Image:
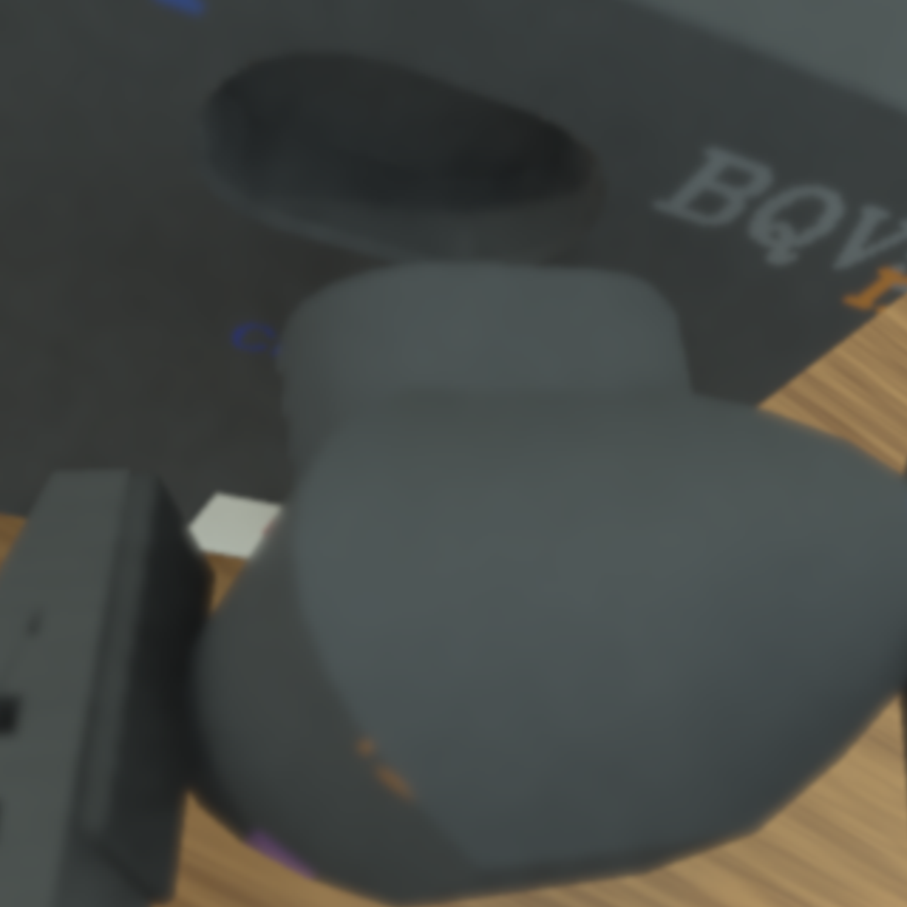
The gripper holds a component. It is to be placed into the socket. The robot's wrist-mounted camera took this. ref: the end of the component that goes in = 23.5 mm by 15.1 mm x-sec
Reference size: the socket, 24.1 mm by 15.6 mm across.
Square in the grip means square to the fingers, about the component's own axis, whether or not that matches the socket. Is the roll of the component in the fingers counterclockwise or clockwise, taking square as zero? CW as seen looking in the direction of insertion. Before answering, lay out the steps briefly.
Across its leading end, its midline runs from (292, 319) to (649, 329)
Square in the fingers, that would run from (292, 358) to (667, 291)
So it's rolled about 27° clockwise
So: clockwise
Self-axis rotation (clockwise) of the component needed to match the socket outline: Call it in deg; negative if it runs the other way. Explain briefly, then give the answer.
Across its leading end, its midline runs from (292, 319) to (649, 329)
Matched to the socket, that would run from (301, 306) to (637, 340)
So it's rolled about 8° counterclockwise
So: +8
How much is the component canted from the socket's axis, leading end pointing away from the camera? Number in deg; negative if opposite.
-8
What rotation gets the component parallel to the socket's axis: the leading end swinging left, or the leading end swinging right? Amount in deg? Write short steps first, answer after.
Leading end at (480, 324)
30 mm back along its center line: (565, 836)
If it were straight, that would be at (495, 828)
The difference has a component of 73.9 px right
At about 19.24 px/mm, that's 73.9 / 19.24 = 3.8 mm
Its tail end leans asin(3.8 / 30) = 7° that way, so its leading end points left
So: right, 7°
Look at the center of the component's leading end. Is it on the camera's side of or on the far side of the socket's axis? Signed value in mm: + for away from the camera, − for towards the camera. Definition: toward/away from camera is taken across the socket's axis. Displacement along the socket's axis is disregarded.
+0.7
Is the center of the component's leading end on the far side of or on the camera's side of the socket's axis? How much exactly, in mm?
far side, 0.7 mm
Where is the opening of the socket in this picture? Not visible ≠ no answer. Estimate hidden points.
(404, 174)
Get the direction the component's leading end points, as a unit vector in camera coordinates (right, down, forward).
[-0.18, -0.95, 0.25]
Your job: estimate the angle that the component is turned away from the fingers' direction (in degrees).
16°
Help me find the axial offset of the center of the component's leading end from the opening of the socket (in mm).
10.0 mm
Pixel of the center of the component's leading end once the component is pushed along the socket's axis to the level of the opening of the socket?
(476, 183)
